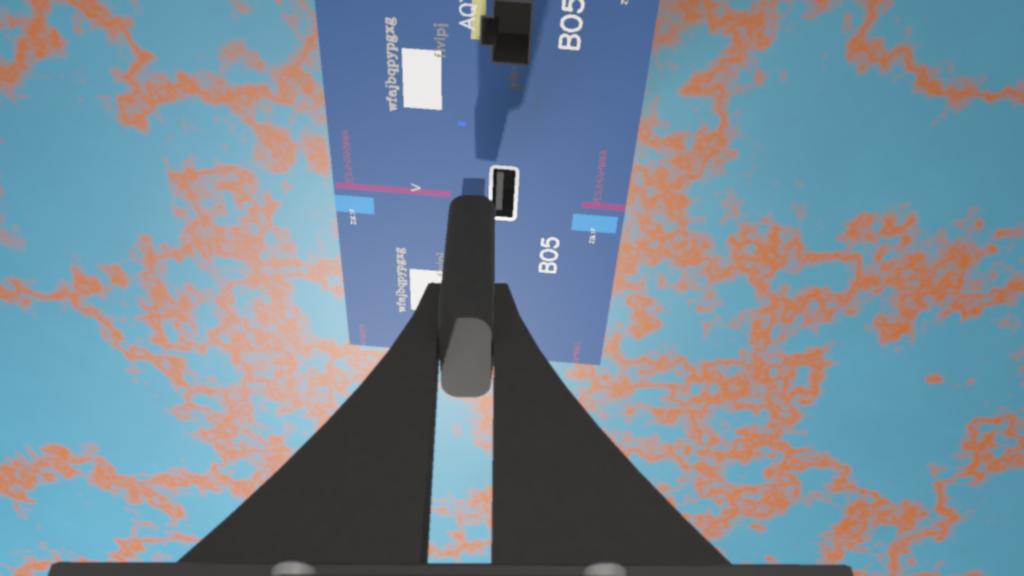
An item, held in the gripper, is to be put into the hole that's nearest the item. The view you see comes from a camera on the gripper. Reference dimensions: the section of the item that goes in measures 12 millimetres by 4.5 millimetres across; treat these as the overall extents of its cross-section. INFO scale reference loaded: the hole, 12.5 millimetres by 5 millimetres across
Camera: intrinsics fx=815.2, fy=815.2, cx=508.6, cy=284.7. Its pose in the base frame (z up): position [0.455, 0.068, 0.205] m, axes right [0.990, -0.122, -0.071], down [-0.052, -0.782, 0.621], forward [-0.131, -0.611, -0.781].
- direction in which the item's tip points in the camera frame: [-0.01, -0.58, 0.81]
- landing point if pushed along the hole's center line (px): (478, 180)
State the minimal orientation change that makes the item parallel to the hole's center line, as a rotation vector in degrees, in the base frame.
[2, -5, 0]
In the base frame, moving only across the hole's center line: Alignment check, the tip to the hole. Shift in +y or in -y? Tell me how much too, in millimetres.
-y, 4 mm
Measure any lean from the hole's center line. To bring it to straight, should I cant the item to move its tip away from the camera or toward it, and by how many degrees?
Tip toward the camera, 4°
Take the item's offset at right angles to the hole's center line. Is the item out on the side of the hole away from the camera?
No
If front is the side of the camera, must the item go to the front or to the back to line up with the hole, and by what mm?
To the back, 2 mm.
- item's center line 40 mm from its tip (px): (467, 322)
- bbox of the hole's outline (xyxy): [491, 167, 516, 218]
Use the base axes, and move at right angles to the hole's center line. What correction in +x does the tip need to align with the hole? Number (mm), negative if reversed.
5
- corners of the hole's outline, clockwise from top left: (493, 167), (516, 169), (513, 218), (491, 216)
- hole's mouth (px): (503, 193)
